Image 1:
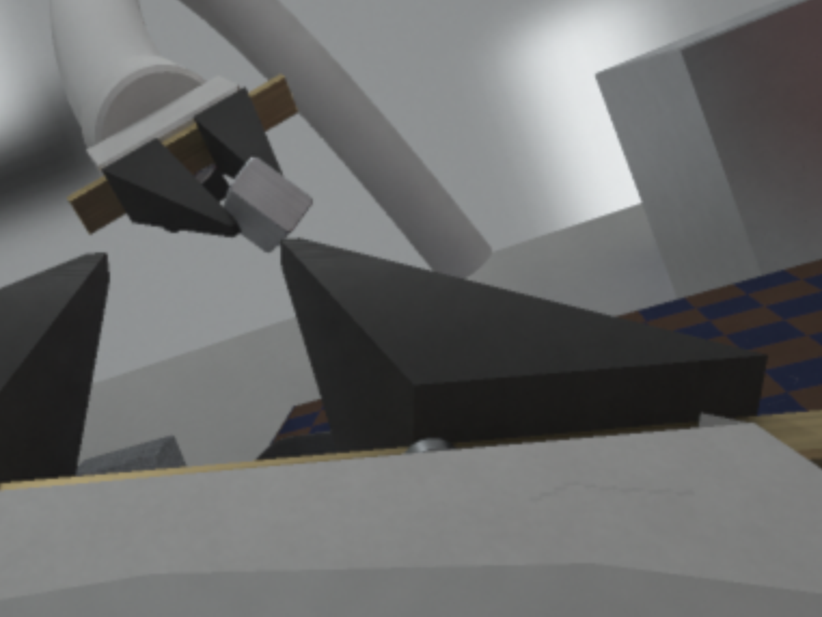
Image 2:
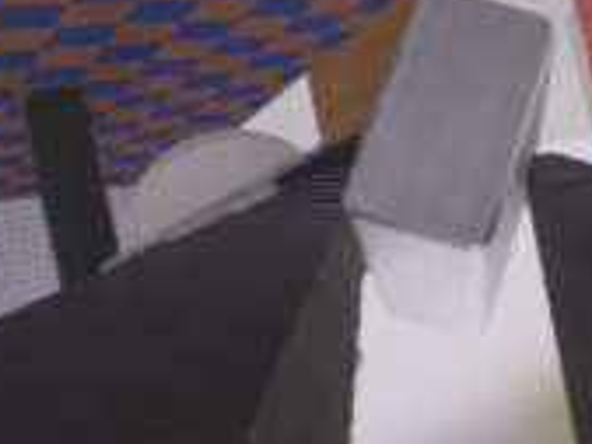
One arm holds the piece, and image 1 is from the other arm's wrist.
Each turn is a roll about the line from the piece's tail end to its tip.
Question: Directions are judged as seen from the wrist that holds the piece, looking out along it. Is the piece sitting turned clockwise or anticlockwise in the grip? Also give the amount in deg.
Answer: 22° clockwise
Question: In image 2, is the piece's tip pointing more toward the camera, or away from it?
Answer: away
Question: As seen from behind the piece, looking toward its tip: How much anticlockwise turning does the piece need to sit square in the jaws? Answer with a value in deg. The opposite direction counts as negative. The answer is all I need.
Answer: 22
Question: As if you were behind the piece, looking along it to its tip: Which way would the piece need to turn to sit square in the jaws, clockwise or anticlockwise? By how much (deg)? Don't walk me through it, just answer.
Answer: 22° anticlockwise
